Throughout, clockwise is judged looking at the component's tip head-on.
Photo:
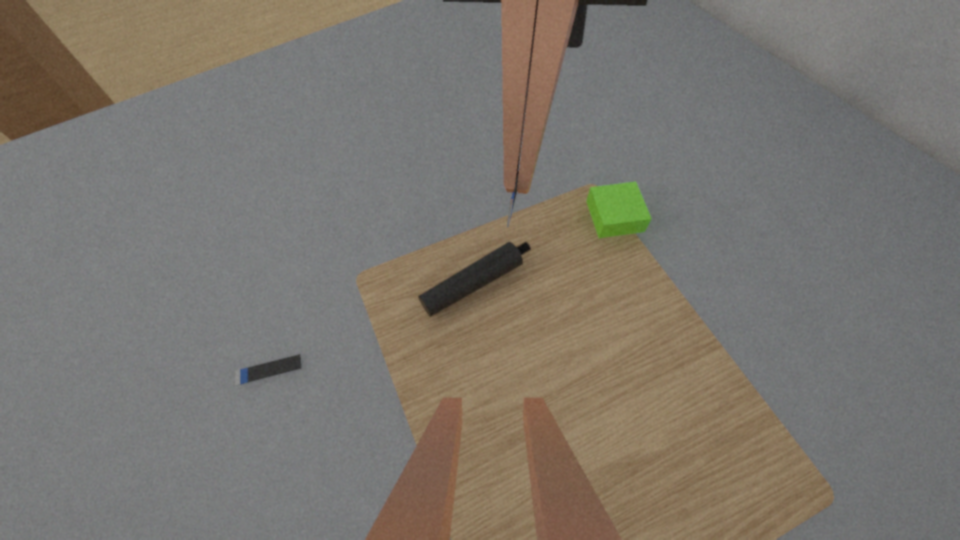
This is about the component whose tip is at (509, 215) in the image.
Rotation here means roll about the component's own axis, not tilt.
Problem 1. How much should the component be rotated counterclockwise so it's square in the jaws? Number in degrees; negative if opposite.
5
